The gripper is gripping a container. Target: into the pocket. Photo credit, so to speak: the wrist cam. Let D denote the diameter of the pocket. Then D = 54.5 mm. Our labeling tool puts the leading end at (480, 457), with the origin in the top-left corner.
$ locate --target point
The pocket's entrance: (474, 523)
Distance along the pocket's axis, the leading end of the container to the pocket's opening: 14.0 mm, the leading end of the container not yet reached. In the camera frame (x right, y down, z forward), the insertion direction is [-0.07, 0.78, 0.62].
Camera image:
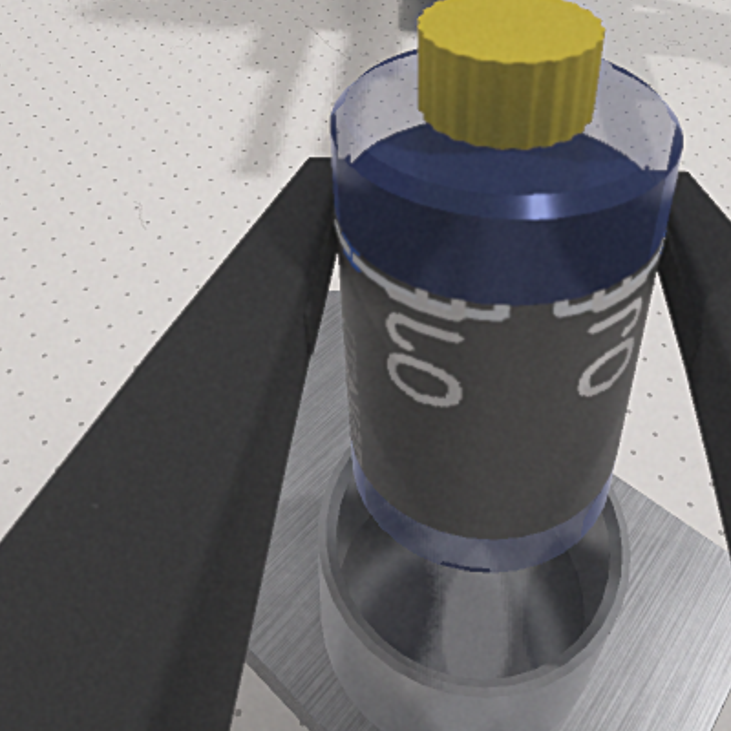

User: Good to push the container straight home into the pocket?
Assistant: No. Tilt the container's upper end 4° to the right and 4° nearer to the camera, pivoting on its leading end. Move the container 6 mm nearer to the camera. Then slide it straight in.
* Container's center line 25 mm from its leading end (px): (486, 365)
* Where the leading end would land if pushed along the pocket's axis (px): (473, 496)
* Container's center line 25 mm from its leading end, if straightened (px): (495, 374)
